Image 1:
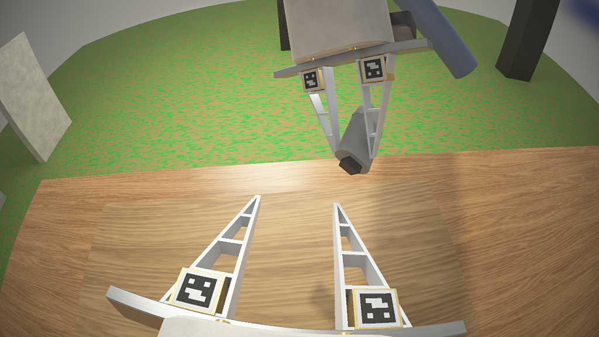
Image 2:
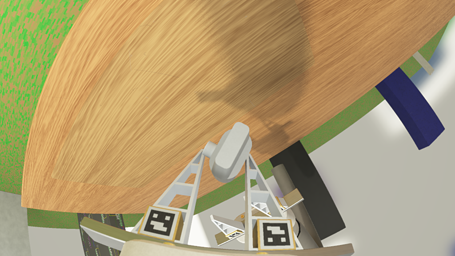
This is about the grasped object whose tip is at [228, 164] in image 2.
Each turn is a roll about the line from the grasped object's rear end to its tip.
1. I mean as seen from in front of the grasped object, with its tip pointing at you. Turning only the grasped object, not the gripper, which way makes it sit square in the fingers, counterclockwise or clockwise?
Clockwise

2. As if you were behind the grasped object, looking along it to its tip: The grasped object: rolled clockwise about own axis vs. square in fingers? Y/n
Yes

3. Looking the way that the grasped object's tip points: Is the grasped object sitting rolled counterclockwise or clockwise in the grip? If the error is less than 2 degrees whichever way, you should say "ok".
Clockwise
